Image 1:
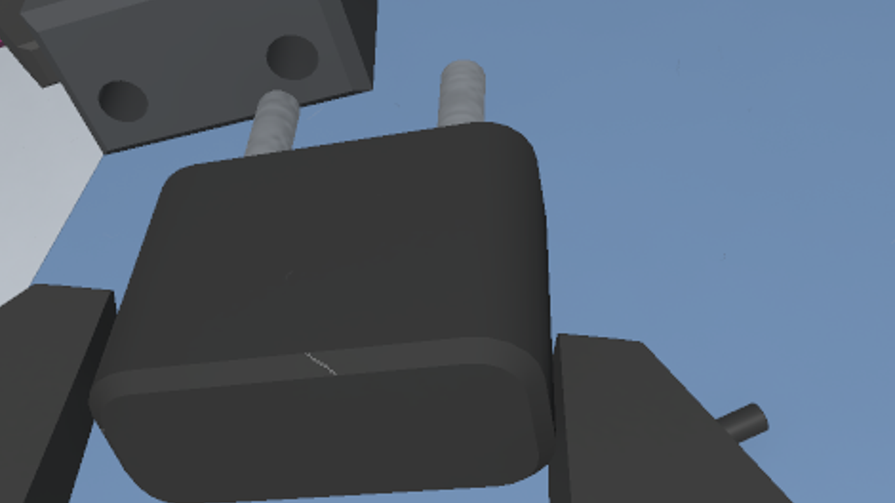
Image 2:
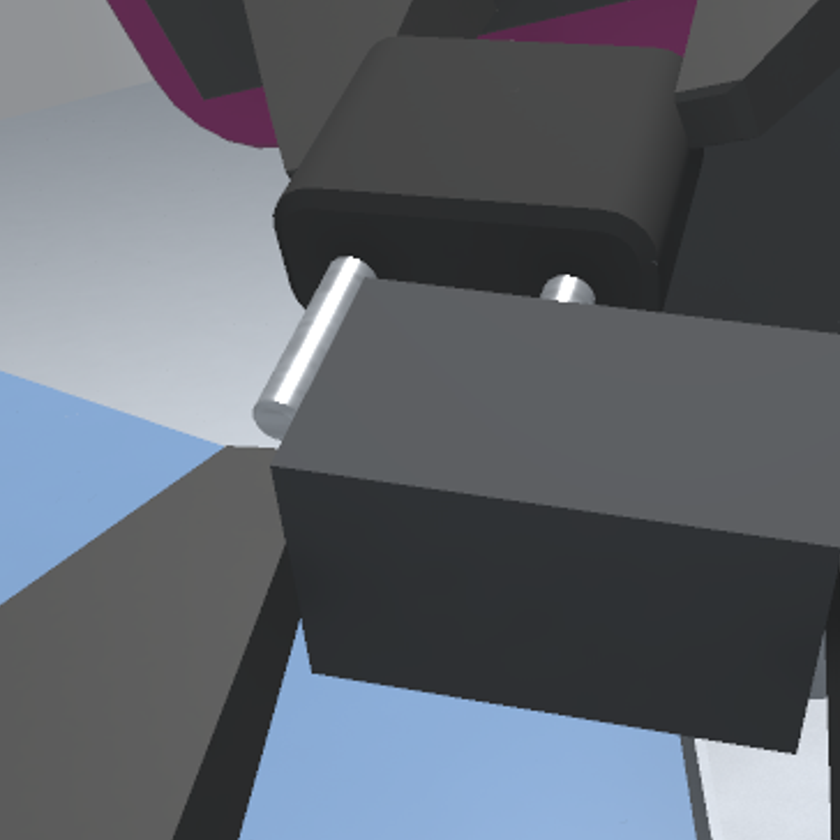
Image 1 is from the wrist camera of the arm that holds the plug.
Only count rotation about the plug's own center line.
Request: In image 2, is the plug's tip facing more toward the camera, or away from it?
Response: toward
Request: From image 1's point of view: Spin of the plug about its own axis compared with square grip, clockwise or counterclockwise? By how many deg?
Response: 16° counterclockwise
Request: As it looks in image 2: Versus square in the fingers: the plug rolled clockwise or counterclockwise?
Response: clockwise
